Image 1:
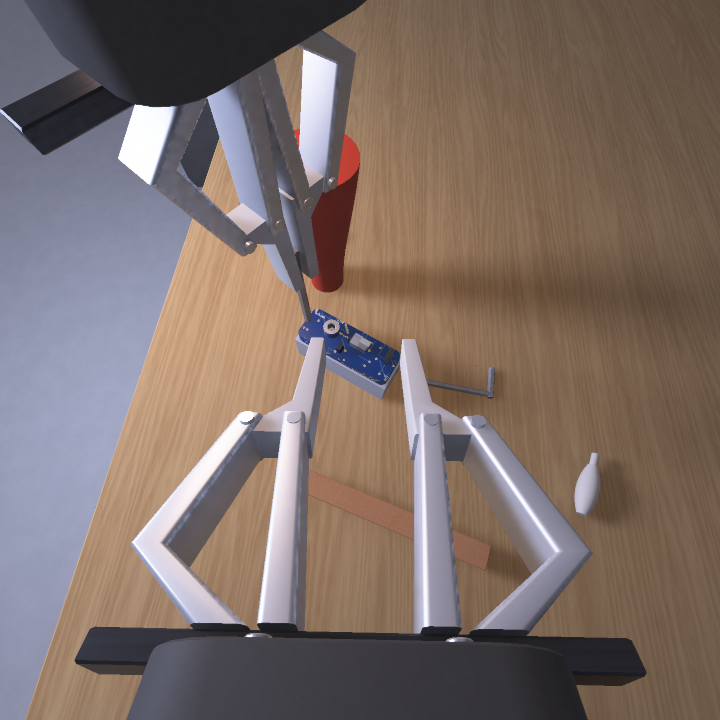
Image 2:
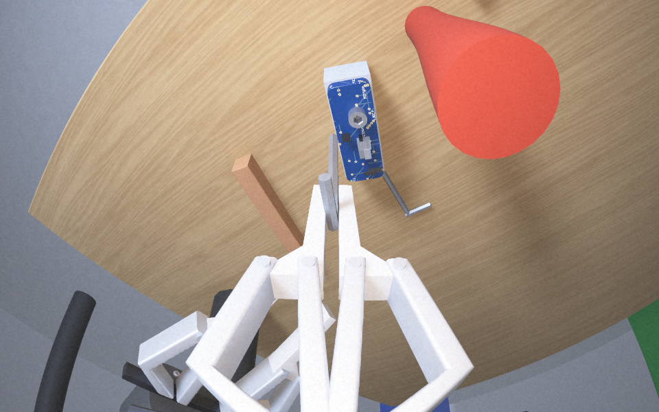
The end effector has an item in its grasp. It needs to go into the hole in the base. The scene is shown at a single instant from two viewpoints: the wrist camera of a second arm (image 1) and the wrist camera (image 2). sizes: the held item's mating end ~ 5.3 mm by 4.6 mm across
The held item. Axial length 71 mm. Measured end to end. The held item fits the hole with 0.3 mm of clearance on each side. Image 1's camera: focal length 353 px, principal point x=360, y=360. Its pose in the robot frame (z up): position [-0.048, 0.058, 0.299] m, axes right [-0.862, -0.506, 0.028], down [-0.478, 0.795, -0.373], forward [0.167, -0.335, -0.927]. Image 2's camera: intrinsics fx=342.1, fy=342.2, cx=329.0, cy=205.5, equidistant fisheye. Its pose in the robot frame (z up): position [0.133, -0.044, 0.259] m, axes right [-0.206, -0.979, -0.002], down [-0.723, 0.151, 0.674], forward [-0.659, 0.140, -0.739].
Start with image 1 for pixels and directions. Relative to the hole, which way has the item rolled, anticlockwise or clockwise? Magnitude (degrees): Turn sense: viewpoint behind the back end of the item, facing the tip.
Can't tell exactly from this view: somewhere between 8° clockwise and 22° anticlockwise. A closer look or another angle would help.
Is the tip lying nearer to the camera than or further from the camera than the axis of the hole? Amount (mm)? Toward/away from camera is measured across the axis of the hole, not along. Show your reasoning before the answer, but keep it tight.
Image 1: tip at x=308, y=319, hole at x=331, y=326
Image 2: tip at x=333, y=137, hole at x=357, y=120
Let g be the gap along the axis, d the offset away from image 1's camera, and s the offset to the right in image 1
s ≈ -15.1 mm
In image 1 it looks 6.3 mm out along the axis: 0.46 g + 0.89 d + 0.05 s = 6.3
In image 2 it looks 7.7 mm out along the axis: 0.47 g - 0.6 d + 0.64 s = 7.7
Solving: g = 28.4 mm, d = -6.7 mm
So: 6.7 mm nearer
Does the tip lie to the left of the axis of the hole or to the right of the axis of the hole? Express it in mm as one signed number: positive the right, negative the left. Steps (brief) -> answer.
Tip at x=308, y=319, hole at x=331, y=326
Gap along the axis ≈ 28.3 mm
Pushed straight in, it lands at x=312, y=337
Its miss has a component of 20.3 px to the left
Scale that way ≈ 1.34 px/mm
Offset = 20.3 / 1.34 = 15.1 mm
So: -15.1
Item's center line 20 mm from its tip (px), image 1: x=304, y=304
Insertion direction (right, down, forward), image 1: [-0.03, 0.37, 0.93]
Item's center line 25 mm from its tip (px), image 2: x=333, y=162
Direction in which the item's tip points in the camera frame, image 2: [0.01, -0.67, 0.74]
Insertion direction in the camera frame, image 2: [0.00, -0.67, 0.74]
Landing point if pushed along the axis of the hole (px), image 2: x=333, y=114
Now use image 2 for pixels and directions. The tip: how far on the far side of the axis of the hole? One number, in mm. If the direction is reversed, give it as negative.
-5.4
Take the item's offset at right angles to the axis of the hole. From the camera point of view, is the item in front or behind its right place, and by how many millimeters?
In front, 5.4 mm
